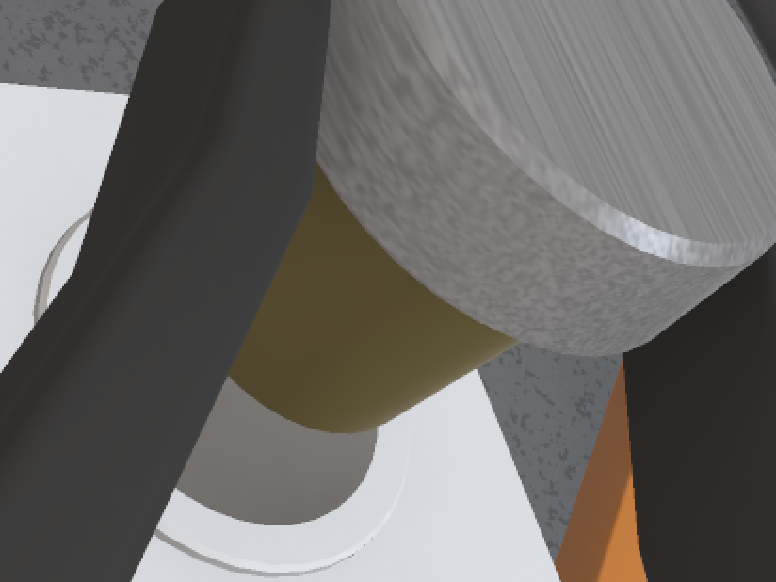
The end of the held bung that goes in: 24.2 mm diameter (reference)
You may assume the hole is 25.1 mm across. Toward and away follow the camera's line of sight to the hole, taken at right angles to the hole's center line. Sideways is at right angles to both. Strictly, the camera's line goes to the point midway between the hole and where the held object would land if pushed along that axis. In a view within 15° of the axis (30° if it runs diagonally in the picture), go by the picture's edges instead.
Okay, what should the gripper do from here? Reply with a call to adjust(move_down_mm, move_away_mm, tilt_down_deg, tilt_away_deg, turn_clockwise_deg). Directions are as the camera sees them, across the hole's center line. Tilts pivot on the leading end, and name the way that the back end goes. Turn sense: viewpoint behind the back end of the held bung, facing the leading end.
adjust(0.5, 0.0, 1, -1, 0)
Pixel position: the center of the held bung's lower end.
[301, 303]
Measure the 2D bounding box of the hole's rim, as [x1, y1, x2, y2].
[86, 222, 377, 525]
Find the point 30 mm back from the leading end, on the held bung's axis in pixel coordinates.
[574, 55]
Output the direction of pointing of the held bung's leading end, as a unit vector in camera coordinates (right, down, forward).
[-0.64, 0.56, 0.53]
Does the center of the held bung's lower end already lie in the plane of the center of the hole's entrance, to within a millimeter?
No
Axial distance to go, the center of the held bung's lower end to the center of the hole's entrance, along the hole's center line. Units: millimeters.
8.7 mm
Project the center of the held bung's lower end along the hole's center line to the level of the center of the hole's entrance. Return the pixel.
[234, 362]
